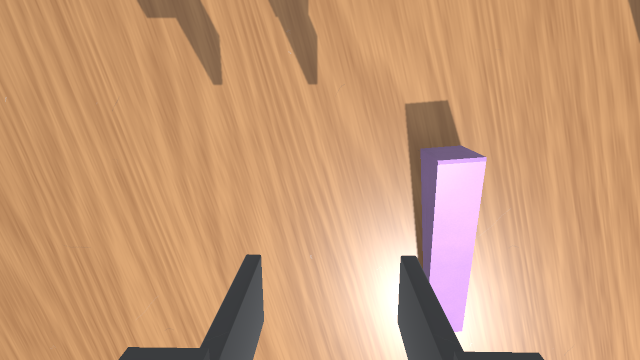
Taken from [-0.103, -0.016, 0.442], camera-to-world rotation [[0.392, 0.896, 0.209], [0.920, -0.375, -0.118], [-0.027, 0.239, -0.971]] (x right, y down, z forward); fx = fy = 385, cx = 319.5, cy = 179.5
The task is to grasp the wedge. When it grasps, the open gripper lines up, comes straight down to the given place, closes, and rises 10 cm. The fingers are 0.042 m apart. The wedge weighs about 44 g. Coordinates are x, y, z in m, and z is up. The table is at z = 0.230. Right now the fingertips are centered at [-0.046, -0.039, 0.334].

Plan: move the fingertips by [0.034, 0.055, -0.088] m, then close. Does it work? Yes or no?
Yes

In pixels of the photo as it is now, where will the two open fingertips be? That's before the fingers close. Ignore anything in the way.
[409, 222] and [489, 222]
